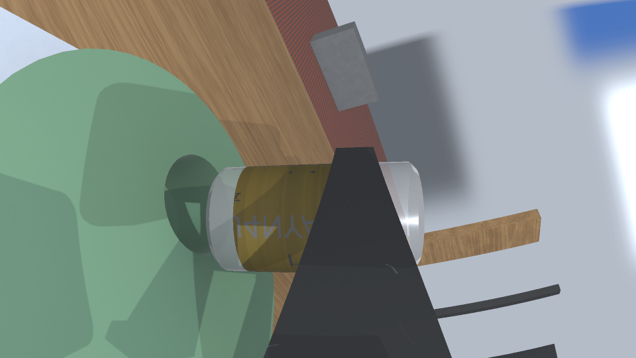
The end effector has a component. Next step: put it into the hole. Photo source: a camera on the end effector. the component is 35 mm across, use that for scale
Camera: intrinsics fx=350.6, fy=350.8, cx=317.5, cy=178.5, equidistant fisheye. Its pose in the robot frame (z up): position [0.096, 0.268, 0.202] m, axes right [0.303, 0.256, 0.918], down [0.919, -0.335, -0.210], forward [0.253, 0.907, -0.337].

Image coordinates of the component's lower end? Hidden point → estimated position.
(224, 218)
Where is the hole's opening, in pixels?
(200, 204)
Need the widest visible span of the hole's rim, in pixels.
102
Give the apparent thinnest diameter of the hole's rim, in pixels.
63
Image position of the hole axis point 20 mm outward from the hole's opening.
(245, 193)
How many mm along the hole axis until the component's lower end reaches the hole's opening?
11.6 mm
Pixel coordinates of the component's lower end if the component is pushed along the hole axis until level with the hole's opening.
(199, 223)
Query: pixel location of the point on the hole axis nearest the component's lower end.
(225, 198)
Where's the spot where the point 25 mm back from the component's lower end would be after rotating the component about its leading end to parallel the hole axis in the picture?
(288, 206)
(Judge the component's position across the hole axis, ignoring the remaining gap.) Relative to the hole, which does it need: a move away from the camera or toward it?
away
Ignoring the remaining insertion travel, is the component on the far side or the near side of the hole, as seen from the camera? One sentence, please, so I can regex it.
It is on the near side.
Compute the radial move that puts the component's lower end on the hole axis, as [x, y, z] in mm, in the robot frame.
[-5.6, 5.2, 0.0]
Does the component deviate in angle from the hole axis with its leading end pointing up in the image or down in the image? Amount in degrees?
11° up
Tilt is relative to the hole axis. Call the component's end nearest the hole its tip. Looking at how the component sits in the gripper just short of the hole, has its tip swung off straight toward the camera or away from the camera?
Its tip has swung 14° toward the camera.
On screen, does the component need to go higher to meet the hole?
Yes
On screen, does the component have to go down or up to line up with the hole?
Up
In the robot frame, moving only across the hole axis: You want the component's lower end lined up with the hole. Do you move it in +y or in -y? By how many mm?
5.2 mm +y
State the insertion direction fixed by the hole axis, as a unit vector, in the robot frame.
[0.00, 0.00, -1.00]
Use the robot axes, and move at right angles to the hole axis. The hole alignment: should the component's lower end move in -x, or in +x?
-x
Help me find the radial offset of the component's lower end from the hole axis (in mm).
7.6
